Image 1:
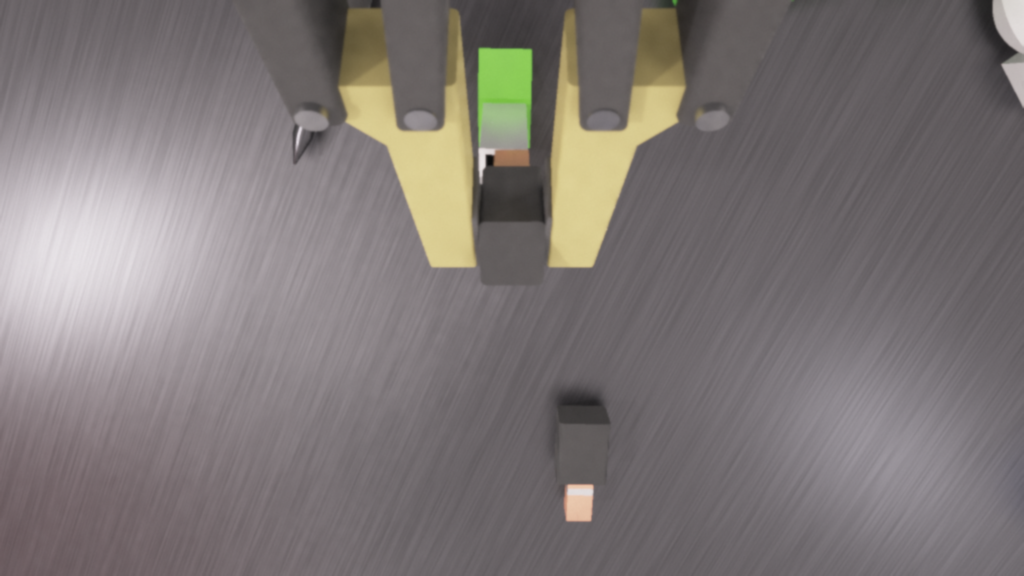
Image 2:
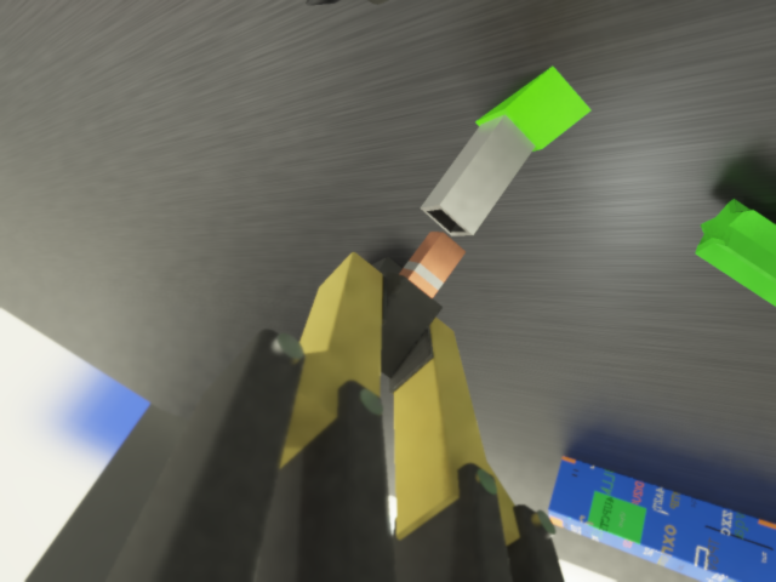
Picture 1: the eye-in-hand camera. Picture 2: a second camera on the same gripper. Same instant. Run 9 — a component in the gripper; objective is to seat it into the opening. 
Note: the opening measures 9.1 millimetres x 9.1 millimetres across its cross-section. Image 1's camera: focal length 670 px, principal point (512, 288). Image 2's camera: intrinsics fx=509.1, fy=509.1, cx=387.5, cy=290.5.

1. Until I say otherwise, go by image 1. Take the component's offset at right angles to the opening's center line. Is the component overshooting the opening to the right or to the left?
right

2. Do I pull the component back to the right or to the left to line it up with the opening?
left

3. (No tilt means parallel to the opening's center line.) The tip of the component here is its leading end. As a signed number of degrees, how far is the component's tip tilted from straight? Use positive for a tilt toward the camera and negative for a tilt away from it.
+3°

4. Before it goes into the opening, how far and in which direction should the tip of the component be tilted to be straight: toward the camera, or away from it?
3° away from the camera

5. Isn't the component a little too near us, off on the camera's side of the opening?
Yes
